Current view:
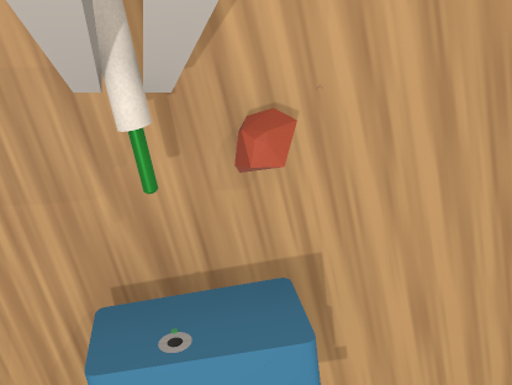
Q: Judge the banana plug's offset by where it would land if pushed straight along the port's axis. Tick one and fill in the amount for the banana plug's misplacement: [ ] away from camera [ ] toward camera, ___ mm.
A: Away from camera, 10.9 mm
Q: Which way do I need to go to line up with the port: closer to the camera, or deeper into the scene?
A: Closer to the camera.
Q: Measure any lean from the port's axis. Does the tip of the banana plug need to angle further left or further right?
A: Further left
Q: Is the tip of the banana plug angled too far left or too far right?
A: Too far right
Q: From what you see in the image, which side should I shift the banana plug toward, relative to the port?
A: The left
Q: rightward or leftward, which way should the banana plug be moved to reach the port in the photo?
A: leftward
